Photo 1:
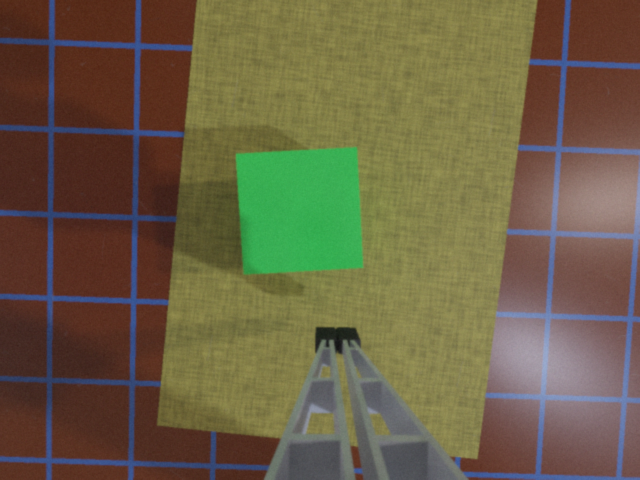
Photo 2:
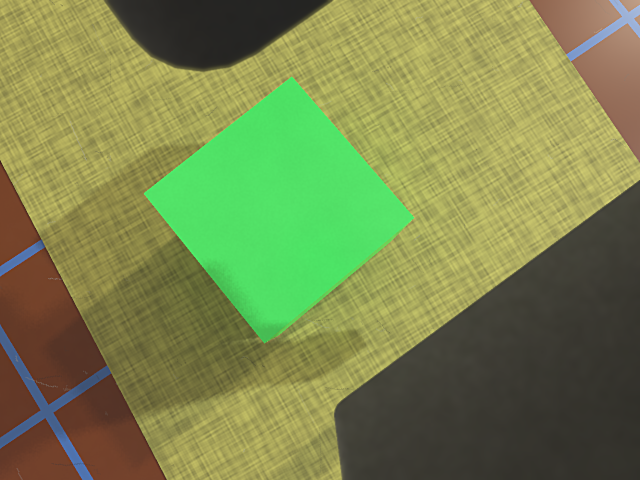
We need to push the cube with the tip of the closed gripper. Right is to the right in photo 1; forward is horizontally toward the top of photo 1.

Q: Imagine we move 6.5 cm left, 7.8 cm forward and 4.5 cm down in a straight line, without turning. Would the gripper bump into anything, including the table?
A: Yes.
